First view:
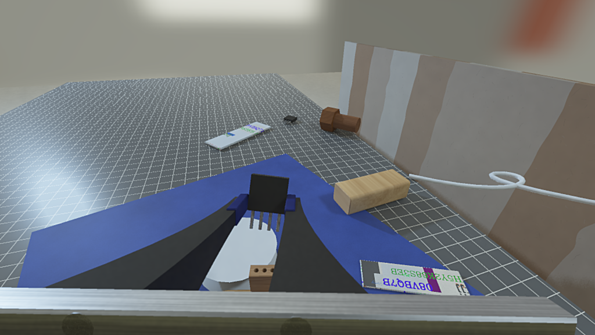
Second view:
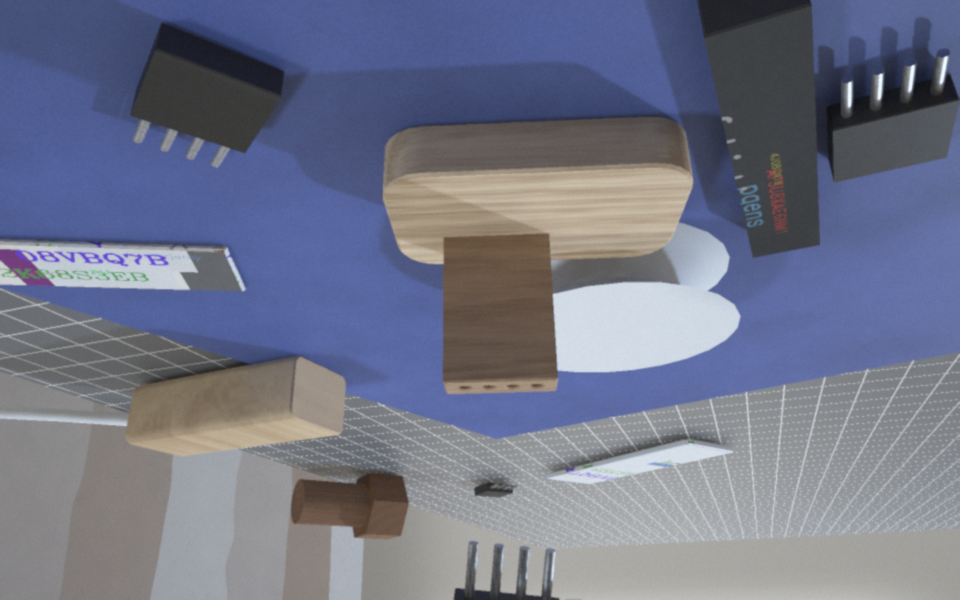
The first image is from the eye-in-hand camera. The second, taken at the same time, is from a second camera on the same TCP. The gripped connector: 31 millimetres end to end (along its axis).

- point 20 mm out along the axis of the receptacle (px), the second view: (503, 483)
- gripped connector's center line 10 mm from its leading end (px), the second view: (507, 595)
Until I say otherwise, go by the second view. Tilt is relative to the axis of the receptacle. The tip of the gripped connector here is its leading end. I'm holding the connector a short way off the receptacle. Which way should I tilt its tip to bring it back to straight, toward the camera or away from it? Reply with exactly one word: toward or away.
away
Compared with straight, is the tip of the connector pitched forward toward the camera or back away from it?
The tip is pitched forward toward the camera.
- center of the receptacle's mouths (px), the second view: (500, 387)
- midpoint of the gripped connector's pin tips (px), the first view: (264, 229)
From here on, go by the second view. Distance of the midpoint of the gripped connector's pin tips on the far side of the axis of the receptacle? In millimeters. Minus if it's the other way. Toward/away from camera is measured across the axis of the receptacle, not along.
3.2
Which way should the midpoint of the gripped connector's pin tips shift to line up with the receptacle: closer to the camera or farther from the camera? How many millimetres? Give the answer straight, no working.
closer, 3.2 mm
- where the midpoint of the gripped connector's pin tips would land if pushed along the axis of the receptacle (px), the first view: (266, 265)
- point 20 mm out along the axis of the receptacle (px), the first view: (267, 248)
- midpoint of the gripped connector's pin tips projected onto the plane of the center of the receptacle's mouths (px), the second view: (507, 391)
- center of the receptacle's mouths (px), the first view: (268, 270)
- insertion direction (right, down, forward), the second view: [-0.02, -0.91, 0.41]
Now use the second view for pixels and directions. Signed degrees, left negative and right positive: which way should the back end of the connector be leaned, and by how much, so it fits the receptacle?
+7°
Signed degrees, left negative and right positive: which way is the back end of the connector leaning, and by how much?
-7°
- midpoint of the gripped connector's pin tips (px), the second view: (512, 546)
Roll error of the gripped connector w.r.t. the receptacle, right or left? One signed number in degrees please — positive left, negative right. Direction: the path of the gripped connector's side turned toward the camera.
-2
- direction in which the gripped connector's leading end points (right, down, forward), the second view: [0.08, -0.99, -0.08]
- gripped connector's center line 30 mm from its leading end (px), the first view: (270, 178)
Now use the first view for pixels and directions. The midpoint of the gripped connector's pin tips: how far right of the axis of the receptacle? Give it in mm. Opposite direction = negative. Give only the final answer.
-0.8
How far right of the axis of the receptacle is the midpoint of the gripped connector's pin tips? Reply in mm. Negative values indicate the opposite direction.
-0.8
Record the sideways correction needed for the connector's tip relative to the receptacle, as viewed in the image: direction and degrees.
Right, 11°
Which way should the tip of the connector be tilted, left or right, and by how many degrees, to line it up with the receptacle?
Right, 11 degrees
